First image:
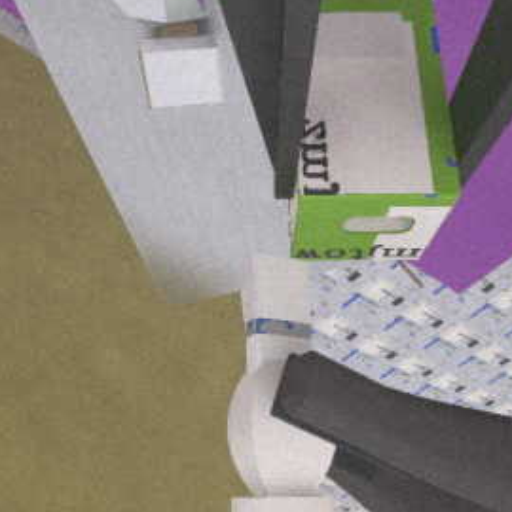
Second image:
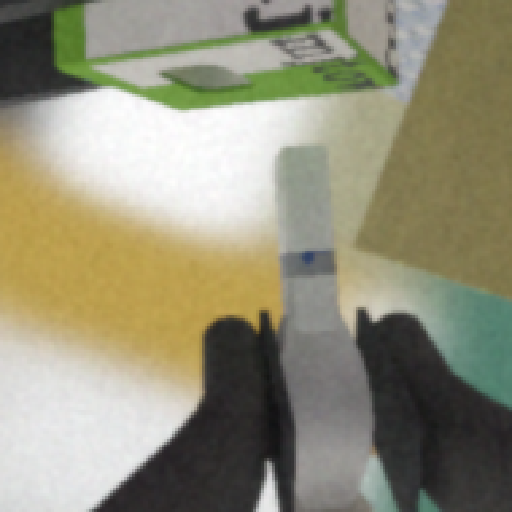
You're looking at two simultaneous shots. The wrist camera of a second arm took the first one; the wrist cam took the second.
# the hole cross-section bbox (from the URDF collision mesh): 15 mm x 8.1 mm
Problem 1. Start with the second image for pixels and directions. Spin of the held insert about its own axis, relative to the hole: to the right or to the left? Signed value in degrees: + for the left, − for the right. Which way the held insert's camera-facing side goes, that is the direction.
-24

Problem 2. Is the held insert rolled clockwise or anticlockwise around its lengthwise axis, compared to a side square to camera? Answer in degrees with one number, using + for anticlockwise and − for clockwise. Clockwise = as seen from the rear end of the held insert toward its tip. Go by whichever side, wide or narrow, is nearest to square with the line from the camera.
-7

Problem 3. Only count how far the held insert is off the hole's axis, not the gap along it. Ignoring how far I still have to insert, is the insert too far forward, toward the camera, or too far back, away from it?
It's too far back.

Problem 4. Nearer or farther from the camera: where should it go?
nearer
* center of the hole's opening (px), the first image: (378, 225)
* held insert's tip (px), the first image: (277, 262)
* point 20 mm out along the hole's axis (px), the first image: (386, 315)
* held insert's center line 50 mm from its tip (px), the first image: (283, 510)
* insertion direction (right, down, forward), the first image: [-0.01, -0.94, 0.34]
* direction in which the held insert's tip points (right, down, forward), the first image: [-0.01, -0.95, 0.32]
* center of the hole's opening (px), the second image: (208, 79)
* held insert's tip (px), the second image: (299, 151)
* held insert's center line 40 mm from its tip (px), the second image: (319, 445)
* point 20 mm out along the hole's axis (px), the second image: (216, 249)
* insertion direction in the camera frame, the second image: [-0.04, -1.00, 0.04]
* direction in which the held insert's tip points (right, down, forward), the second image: [-0.06, -1.00, 0.05]
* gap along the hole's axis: 6.4 mm
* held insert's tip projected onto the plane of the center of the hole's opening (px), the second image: (296, 105)
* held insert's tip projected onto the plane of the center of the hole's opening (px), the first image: (276, 234)
